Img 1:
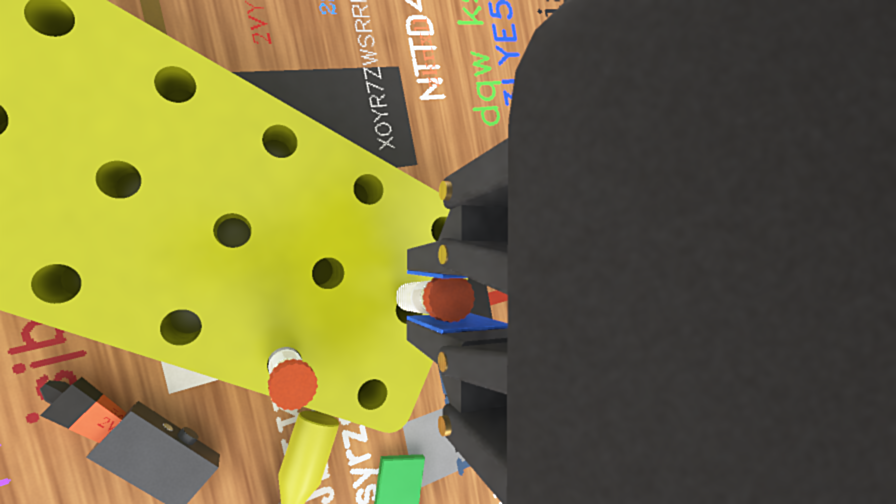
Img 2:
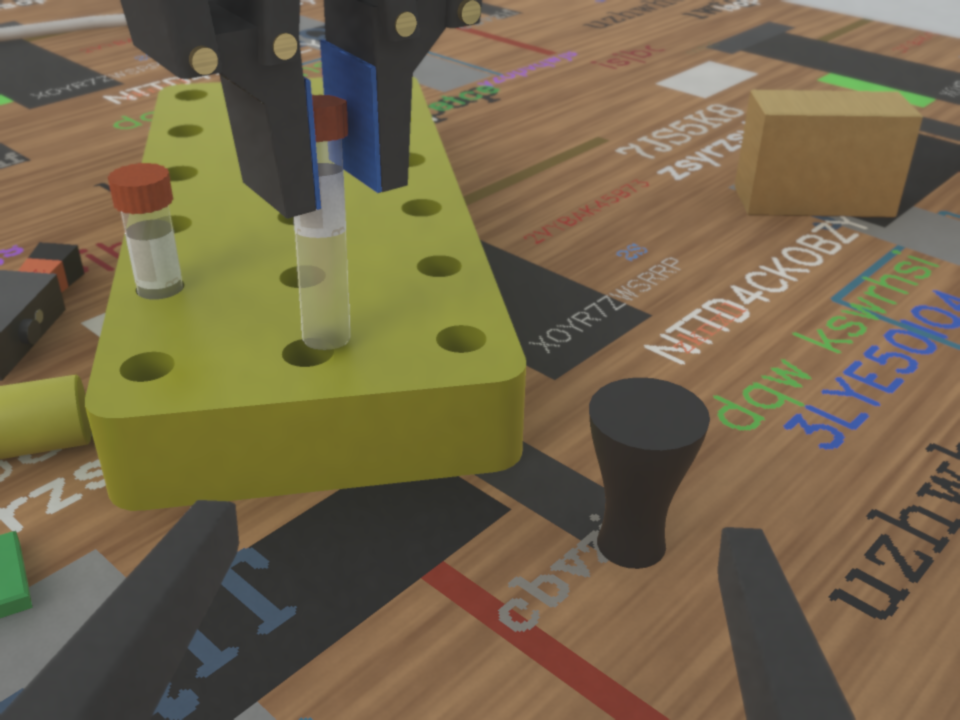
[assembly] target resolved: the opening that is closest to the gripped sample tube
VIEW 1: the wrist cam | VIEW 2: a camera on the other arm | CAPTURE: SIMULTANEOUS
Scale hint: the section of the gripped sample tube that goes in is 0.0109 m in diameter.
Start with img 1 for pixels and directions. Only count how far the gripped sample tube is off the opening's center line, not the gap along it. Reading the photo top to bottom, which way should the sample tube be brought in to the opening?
Toward the bottom
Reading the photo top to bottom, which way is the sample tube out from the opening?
Toward the top
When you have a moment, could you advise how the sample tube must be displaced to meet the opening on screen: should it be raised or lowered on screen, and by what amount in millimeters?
Lowered, 4.7 mm
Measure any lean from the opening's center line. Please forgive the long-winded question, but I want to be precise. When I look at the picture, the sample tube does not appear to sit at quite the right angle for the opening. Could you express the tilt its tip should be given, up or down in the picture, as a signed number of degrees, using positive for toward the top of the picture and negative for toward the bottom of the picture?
+3°
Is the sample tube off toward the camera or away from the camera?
toward the camera
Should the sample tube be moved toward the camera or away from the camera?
away from the camera
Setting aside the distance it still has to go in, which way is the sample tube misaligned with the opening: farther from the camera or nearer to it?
Nearer
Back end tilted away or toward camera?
toward
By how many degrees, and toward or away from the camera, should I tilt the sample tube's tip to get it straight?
8 degrees, toward the camera.
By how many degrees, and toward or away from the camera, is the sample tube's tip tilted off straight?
8 degrees, away from the camera.
